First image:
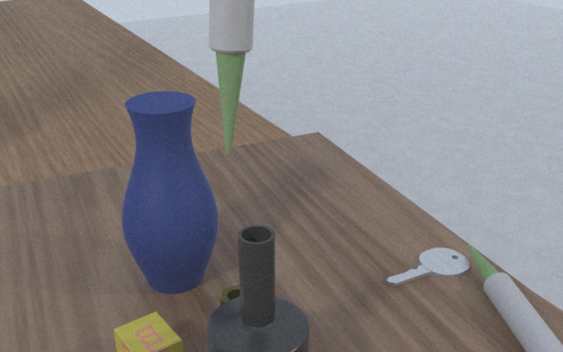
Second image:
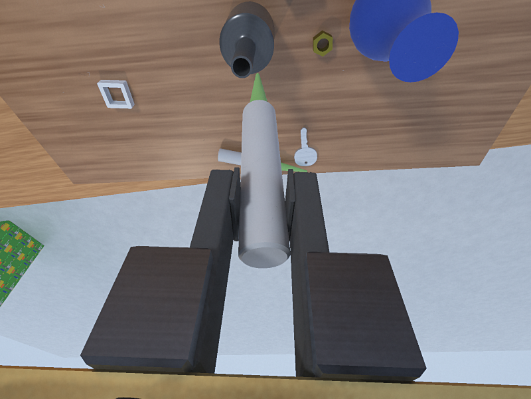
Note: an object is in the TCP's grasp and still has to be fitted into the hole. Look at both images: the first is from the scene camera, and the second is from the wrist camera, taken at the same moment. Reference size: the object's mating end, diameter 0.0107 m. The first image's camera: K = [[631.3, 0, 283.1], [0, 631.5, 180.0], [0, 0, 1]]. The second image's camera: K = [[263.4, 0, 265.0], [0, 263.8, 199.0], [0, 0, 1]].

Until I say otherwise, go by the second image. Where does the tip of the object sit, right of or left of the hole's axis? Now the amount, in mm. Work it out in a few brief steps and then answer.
Tip at (257, 75), hole at (241, 67)
Gap along the axis ≈ 29.6 mm
Pushed straight in, it lands at (260, 56)
Its miss has a component of 16.2 px right
Scale that way ≈ 1.58 px/mm
Offset = 16.2 / 1.58 = 10.3 mm
=> Right, 10.3 mm
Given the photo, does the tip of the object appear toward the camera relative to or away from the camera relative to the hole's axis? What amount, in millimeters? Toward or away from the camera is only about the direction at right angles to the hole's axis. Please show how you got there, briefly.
The second image: tip at (257, 75), hole at (241, 67)
The first image: tip at (228, 152), hole at (256, 234)
Let g be the gap along the axis, d the offset away from the second image's camera, and s the offset to the right in the second image
s ≈ 10.3 mm
In the second image it looks 1.1 mm out along the axis: 0.35 g + 0.93 d - 0.07 s = 1.1
In the first image it looks 30.4 mm out along the axis: 0.86 g + 0.03 d + 0.52 s = 30.4
Solving: g = 29.4 mm, d = -9.1 mm
=> Toward, 9.1 mm
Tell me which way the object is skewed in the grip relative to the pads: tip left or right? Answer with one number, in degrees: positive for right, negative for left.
-4
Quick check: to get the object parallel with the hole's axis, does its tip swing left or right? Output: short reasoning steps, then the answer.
Tip at (257, 75)
50 mm back along its center line: (259, 129)
If it were straight, that would be at (251, 122)
The difference has a component of 9.7 px right
At about 2.33 px/mm, that's 9.7 / 2.33 = 4.2 mm
Its back end leans asin(4.2 / 50) = 5° that way, so its tip points left
=> Right
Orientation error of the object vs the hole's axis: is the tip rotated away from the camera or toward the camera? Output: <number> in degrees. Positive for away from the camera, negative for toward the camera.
-3
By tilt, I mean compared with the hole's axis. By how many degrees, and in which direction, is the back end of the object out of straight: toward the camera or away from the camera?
3°, away from the camera
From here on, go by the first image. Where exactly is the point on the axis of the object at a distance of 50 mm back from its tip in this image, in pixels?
(231, 14)
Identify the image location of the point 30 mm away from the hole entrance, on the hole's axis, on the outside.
(255, 162)
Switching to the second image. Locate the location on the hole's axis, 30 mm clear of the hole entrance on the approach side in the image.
(236, 87)
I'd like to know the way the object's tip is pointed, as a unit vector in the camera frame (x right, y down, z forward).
[-0.04, -0.77, 0.63]
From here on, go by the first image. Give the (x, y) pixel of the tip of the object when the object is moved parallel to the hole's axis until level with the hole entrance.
(231, 221)
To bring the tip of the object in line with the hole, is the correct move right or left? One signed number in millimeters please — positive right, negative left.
+9.6
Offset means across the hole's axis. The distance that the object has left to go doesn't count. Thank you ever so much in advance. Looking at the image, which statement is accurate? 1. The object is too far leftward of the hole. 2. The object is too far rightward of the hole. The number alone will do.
1
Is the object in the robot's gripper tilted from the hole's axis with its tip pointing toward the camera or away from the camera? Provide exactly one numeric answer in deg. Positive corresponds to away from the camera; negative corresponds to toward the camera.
-5
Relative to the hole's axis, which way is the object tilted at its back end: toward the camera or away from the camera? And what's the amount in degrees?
Away, 5°
